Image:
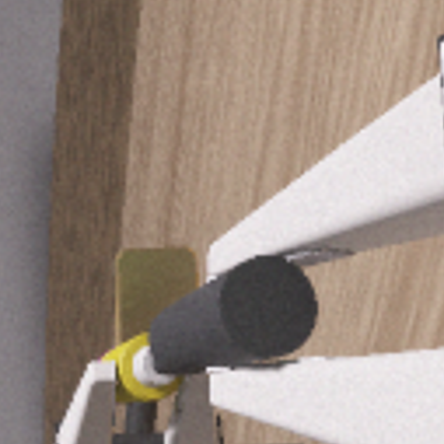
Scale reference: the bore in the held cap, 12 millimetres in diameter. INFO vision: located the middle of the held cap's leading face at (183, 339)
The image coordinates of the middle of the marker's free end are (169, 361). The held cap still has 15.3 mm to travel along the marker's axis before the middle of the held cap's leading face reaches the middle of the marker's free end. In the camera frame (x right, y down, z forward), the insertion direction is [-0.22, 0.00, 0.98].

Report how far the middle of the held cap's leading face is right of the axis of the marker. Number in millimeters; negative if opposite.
-0.2
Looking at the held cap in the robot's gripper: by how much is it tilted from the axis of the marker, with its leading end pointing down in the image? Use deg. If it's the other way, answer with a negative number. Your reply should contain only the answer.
0
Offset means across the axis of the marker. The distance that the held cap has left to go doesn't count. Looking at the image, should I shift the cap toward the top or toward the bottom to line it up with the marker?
Shift it toward the bottom of the image.
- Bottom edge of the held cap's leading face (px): (183, 376)
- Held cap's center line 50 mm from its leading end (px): (255, 311)
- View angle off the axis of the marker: 13°
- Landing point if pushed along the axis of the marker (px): (168, 345)
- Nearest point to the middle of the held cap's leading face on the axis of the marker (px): (184, 357)
